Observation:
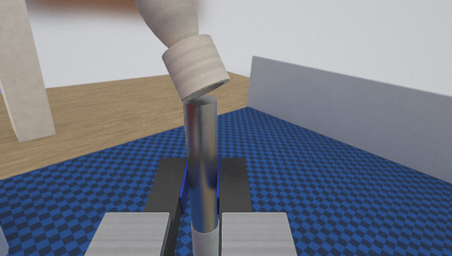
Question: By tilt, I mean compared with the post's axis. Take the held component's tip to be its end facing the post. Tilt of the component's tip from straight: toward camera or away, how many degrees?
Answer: Toward, 24°
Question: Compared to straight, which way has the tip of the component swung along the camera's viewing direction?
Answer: Toward the camera
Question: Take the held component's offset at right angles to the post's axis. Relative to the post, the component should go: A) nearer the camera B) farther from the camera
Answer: B
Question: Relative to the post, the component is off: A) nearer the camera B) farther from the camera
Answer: A
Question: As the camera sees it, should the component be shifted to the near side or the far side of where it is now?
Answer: the far side
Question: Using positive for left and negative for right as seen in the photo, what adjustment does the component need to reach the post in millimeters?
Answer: +2.6 mm
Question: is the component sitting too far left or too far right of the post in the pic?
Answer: too far right
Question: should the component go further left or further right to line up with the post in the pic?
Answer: further left
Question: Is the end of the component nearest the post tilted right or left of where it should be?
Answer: right
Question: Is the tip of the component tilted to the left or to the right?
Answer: The tip is tilted to the right.
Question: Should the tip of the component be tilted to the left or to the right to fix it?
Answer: The tip should be tilted to the left.
